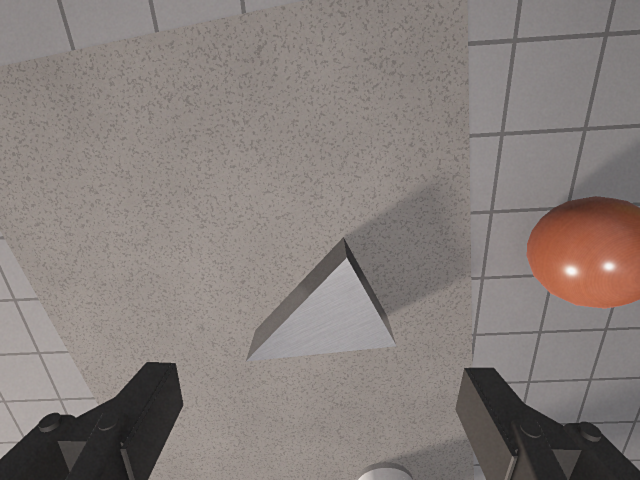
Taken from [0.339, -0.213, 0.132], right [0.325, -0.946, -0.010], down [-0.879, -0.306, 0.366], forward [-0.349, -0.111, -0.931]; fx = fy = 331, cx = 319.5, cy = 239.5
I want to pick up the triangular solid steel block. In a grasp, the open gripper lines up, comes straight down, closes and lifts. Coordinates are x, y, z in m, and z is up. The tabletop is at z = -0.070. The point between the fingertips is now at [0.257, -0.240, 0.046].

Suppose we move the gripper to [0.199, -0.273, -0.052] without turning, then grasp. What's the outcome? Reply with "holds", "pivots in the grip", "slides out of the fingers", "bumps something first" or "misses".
bumps something first

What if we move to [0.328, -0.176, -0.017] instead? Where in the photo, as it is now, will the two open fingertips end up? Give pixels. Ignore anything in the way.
[119, 105] and [342, 108]

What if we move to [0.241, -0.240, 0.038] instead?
[181, 398] and [430, 402]

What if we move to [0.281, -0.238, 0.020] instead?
[214, 284] and [458, 288]

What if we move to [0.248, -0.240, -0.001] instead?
[216, 321] and [413, 324]

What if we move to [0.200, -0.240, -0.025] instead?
[211, 361] and [368, 364]

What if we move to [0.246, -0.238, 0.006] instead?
[205, 332] and [409, 335]

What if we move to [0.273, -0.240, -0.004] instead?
[229, 275] and [433, 278]

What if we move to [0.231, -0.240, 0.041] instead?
[173, 423] and [422, 427]
